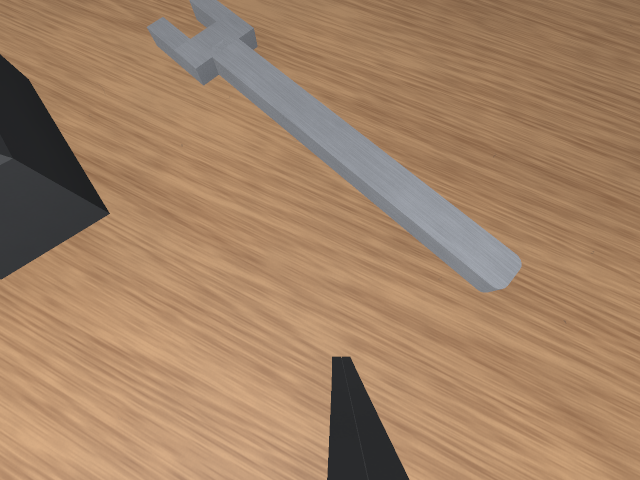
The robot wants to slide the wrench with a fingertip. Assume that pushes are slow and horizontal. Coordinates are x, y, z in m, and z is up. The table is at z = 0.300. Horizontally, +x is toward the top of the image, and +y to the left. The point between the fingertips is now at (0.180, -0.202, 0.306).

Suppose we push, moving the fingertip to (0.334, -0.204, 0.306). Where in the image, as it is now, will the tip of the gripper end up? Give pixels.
(337, 85)

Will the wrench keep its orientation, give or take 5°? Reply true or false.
false
